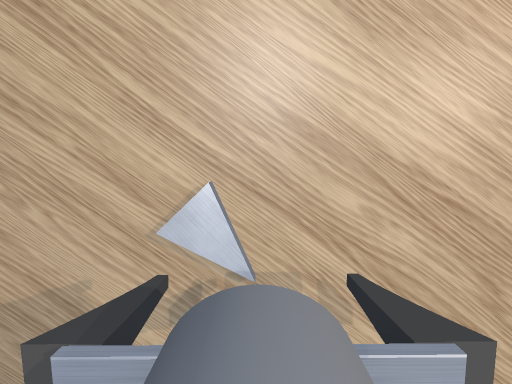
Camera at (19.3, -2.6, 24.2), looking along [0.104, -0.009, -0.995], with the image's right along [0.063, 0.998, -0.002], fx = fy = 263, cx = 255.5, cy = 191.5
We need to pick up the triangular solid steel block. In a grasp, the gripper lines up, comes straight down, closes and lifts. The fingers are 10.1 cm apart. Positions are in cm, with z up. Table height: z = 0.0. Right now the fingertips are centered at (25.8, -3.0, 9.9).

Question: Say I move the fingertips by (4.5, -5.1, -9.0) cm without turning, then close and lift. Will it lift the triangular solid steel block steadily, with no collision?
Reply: No.

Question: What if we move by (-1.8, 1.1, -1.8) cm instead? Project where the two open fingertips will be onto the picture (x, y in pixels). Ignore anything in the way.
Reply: (191, 239) and (353, 237)

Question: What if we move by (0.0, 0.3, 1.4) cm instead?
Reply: (164, 292) and (361, 291)

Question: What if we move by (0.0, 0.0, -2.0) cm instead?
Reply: (178, 266) and (336, 265)

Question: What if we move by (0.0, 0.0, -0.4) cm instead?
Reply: (170, 277) and (344, 276)

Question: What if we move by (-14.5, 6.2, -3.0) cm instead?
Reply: (261, 29) and (424, 27)

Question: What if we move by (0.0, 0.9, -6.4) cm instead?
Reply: (205, 245) and (330, 244)

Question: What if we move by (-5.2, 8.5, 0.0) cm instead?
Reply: (315, 180) and (501, 178)

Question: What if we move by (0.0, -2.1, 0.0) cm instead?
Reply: (131, 282) and (309, 281)
